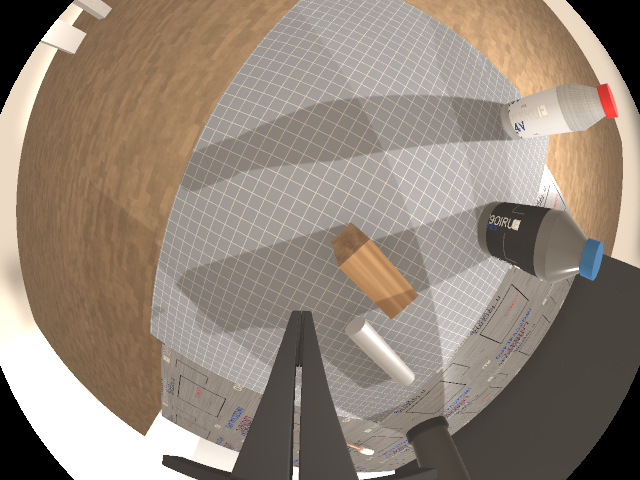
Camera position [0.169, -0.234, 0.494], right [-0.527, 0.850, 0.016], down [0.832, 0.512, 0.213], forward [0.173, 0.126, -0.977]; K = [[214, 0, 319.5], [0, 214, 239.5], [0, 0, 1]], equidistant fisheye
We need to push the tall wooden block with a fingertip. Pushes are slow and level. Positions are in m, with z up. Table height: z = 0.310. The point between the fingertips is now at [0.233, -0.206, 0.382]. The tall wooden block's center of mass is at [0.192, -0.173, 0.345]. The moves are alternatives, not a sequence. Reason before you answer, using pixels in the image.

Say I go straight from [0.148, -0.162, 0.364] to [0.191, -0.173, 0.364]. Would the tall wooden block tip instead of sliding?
Center of mass: [369, 264]
Path: [424, 228] to [377, 272]
The push is 0.054 m up, and the edge of the base is 0.012 m past the center of mass.
Tipping takes table friction over about 0.2, and most tables have more.
Answer: Yes.

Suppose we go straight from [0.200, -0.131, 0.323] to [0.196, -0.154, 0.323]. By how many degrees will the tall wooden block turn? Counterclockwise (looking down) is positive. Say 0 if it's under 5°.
Center of mass: [369, 264]
Path: [394, 285] to [378, 270]
The line of the push goes through the center of mass.
That leaves almost no lever to turn it.
Answer: 0

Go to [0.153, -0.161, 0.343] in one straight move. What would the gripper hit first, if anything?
Path of the gripper's tip: [301, 312] to [409, 229]
Height above the table: 0.072 m to 0.033 m
After 0.034 m, a finger hits the tall wooden block at [355, 279].
Answer: The tall wooden block
